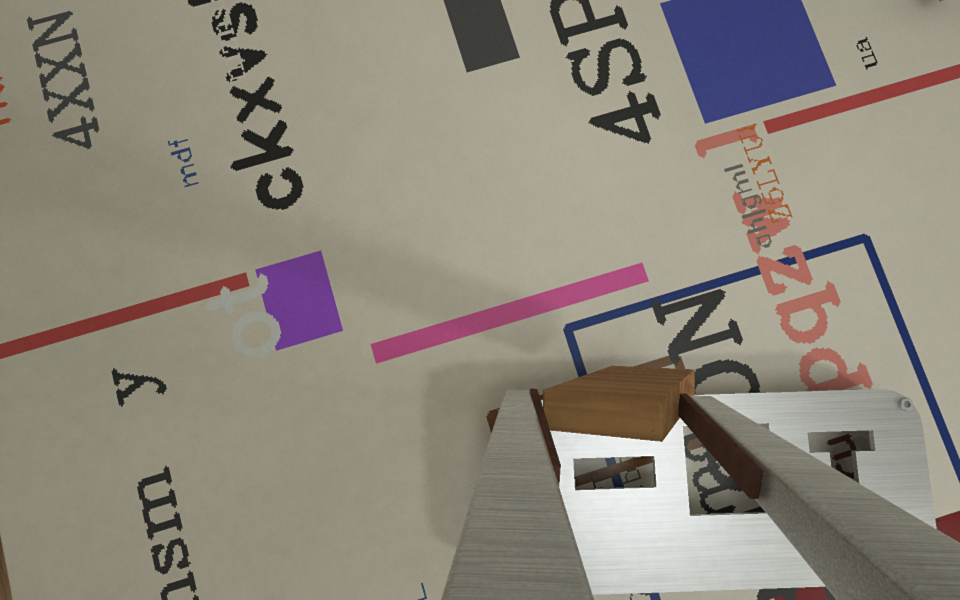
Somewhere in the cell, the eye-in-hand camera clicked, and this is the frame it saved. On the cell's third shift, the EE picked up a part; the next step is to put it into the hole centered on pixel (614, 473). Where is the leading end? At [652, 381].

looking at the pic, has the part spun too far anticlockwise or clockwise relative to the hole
clockwise

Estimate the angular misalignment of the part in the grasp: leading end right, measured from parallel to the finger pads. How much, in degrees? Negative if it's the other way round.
27

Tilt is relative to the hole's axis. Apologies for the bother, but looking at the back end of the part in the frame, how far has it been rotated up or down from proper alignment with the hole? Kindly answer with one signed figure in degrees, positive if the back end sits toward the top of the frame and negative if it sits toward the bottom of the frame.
-13°

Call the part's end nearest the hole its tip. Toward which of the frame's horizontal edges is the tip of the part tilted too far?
Toward the top edge

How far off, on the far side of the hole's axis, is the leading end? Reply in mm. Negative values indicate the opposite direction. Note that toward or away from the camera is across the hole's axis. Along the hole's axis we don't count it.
2.7

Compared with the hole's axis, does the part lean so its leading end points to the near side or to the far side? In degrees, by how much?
Far side, 25°

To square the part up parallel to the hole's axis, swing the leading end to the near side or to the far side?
Near side

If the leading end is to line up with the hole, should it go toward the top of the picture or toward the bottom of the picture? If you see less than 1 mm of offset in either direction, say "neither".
Down

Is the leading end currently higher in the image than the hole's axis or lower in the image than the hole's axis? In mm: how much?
Higher, 33.4 mm
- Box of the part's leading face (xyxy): [613, 366, 693, 396]
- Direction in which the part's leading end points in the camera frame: [0.45, 0.03, 0.89]
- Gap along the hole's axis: 6.4 mm
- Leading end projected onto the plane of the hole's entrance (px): [646, 381]
